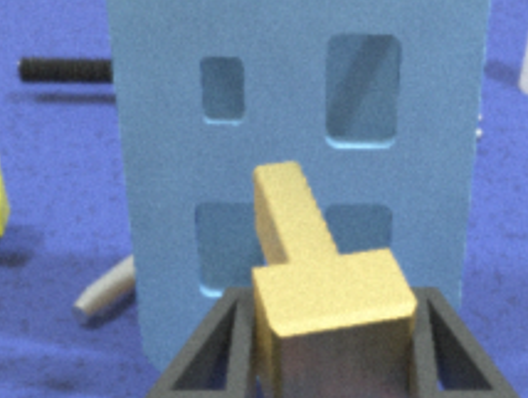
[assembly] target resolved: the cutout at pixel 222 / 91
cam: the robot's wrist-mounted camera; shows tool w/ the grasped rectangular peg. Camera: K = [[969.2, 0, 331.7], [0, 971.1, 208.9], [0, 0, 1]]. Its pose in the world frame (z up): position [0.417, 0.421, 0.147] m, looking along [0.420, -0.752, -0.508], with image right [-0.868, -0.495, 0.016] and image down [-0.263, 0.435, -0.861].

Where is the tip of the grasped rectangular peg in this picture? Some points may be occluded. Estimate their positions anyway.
[276, 195]
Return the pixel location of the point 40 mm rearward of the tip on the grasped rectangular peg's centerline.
[342, 365]
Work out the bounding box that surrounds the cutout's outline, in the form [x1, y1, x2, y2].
[199, 56, 245, 124]
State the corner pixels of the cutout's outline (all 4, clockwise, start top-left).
[199, 56], [243, 57], [245, 124], [203, 123]
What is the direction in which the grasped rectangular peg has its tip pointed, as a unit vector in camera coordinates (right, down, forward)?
[-0.25, -0.54, 0.80]
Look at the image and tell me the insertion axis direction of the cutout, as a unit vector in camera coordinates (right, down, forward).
[0.00, -0.51, 0.86]
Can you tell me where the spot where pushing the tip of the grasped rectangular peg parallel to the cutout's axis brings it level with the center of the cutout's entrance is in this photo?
[284, 113]
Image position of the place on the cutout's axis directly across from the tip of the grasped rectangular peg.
[204, 170]
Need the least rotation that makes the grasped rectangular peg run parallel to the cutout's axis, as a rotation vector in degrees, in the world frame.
[3, 2, -14]
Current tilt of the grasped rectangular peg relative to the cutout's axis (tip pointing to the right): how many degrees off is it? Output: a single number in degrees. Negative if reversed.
-15
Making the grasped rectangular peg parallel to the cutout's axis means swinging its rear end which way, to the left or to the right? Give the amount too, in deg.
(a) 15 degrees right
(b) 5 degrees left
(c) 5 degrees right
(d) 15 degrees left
d
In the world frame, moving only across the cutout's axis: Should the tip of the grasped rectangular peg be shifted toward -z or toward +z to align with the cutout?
+z
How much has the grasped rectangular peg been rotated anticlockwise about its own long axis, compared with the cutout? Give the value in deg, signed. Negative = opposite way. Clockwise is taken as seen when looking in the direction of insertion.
1
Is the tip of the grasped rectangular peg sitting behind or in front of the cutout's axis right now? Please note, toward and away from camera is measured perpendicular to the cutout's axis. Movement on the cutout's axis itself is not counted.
Behind
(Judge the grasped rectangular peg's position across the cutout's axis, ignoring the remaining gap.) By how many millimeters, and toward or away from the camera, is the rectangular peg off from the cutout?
2.3 mm away from the camera.
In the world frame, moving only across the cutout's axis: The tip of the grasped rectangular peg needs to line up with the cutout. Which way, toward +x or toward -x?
+x
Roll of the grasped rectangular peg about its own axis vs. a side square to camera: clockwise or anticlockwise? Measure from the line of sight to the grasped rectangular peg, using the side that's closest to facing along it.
Clockwise
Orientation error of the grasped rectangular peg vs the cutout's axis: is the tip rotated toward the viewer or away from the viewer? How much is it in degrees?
0 degrees
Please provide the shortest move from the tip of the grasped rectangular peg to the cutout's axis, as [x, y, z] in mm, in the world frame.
[9.7, 5.5, 4.3]
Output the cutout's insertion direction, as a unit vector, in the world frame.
[0.50, -0.87, 0.00]
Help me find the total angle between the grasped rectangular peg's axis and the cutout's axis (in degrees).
15 degrees
